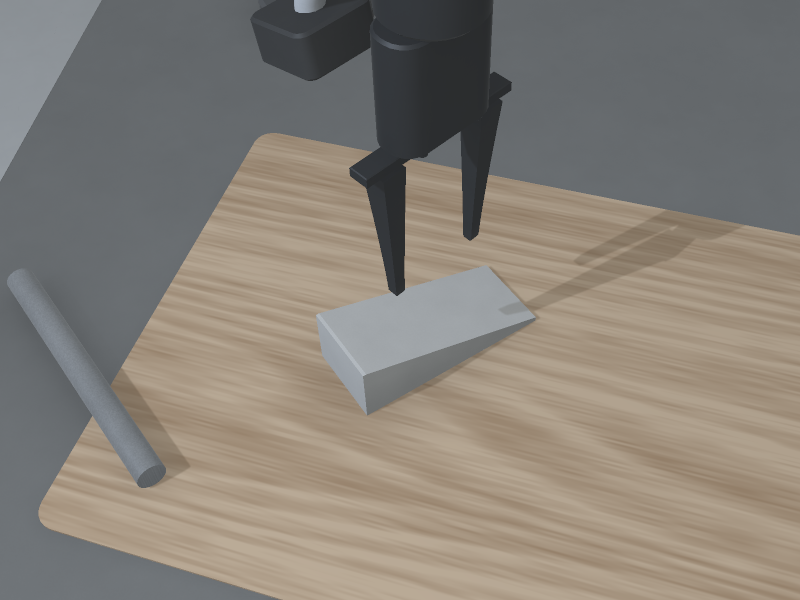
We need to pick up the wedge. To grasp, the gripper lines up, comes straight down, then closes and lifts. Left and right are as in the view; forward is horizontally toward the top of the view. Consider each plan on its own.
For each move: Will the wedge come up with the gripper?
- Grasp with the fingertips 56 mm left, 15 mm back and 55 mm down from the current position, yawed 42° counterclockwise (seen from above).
No
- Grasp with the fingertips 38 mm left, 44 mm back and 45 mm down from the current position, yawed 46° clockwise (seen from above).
No
